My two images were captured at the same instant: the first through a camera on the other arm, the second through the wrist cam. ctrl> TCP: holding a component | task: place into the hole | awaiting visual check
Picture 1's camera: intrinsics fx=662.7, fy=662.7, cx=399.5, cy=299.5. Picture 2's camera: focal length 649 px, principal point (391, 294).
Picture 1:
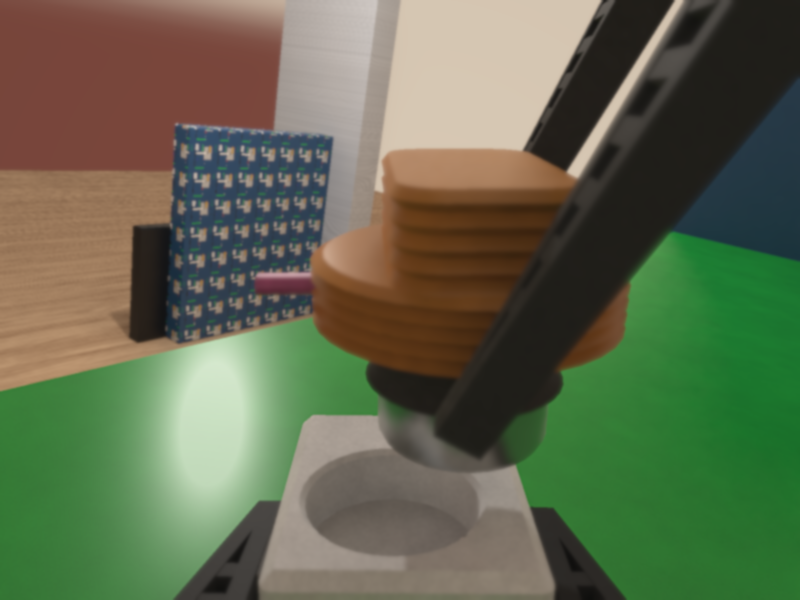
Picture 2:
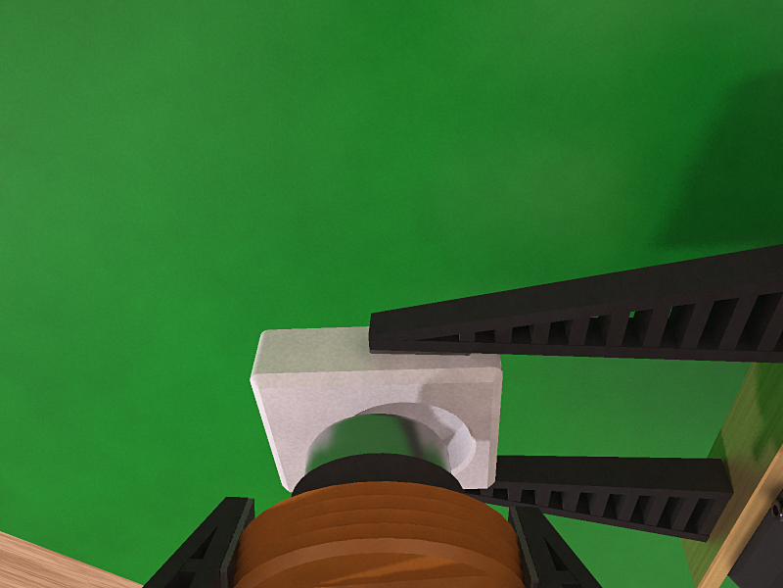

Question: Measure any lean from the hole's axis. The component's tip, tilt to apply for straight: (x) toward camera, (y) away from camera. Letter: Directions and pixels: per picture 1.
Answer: x
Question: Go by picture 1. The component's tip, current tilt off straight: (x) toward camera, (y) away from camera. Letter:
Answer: y
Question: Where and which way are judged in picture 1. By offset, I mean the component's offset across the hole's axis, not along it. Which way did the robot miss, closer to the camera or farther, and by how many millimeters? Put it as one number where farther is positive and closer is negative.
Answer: +6.1 mm
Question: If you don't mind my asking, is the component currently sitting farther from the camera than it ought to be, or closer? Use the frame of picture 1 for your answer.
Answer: farther
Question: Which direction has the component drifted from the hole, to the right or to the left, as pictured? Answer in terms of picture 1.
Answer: It has drifted to the right.
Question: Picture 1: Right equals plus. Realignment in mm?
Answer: -12.0 mm
